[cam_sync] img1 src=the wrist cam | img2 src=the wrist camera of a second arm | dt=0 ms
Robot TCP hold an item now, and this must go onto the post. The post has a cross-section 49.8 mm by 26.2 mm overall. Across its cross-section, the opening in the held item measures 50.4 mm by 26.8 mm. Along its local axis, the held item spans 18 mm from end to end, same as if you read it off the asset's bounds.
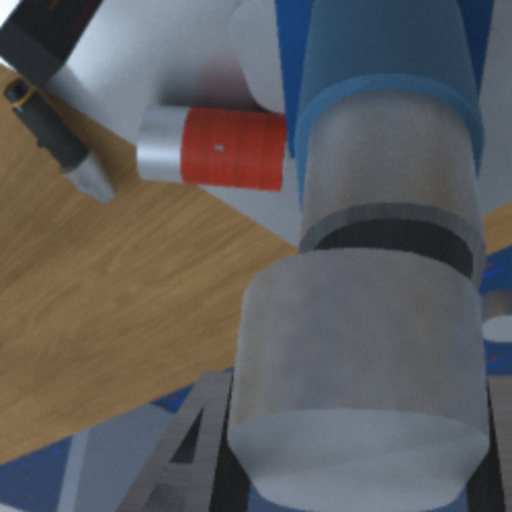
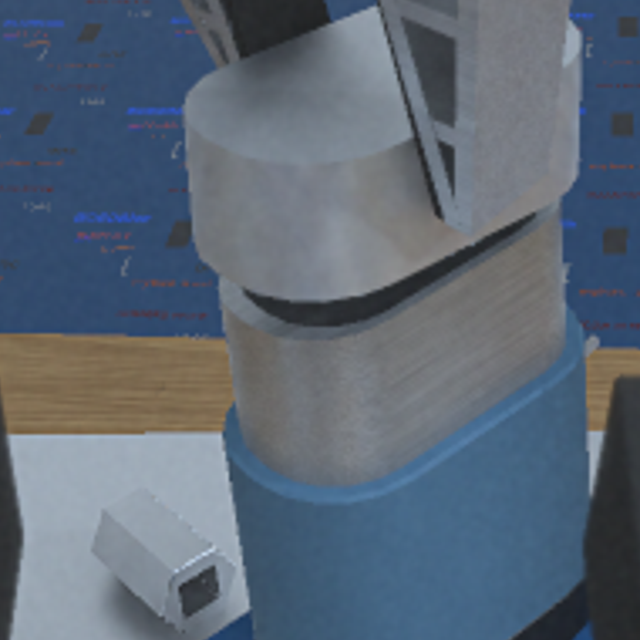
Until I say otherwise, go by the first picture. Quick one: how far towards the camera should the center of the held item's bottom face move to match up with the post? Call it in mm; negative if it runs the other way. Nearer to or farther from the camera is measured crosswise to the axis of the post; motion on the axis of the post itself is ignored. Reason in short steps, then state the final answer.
The first picture: leading end at (361, 352), post at (388, 312)
The second picture: leading end at (390, 199), post at (392, 235)
Let g be the gap along the axis, d the offset away from the first picture's camera, and s the offset to the right in the first picture
s ≈ -4.0 mm
In the first picture it looks 5.6 mm out along the axis: 0.84 g + 0.55 d + 0.01 s = 5.6
In the second picture it looks 0.1 mm across the axis (right is positive): 0.76 d - 0.65 s = 0.1
Solving: g = 8.9 mm, d = -3.3 mm
Answer: -3.3
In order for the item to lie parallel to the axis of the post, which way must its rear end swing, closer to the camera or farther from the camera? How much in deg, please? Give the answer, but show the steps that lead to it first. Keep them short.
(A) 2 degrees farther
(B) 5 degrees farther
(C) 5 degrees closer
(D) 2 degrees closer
If it were straight, the item would be seen about 60° from end-on
It's seen about 65° from end-on
Its rear end leans 65 - 60 = 5° farther from the camera, so its leading end points closer to the camera
Answer: C
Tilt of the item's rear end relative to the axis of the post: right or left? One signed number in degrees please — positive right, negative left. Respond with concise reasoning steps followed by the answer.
Leading end at (361, 352)
10 mm back along its center line: (359, 418)
If it were straight, that would be at (359, 416)
The difference has a component of 0.5 px left
At about 7.38 px/mm, that's 0.5 / 7.38 = 0.1 mm
Its rear end leans asin(0.1 / 10) = 1° that way, so its leading end points right
Answer: -1
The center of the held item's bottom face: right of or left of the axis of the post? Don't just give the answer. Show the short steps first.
Leading end at (361, 352), post at (388, 312)
Gap along the axis ≈ 8.9 mm
Pushed straight on, it lands at (361, 300)
Its miss has a component of 26.4 px left
Scale that way ≈ 6.57 px/mm
Offset = 26.4 / 6.57 = 4.0 mm
Answer: left
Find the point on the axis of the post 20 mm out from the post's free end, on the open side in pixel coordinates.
(389, 433)
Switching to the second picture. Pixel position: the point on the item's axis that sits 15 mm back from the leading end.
(387, 93)
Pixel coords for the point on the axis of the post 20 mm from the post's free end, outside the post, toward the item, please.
(379, 103)
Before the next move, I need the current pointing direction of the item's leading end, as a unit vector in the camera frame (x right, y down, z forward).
[0.05, 0.89, 0.46]
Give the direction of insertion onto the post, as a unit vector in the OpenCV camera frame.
[0.11, 0.86, 0.49]
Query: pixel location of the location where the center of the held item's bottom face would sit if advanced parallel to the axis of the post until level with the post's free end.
(395, 258)
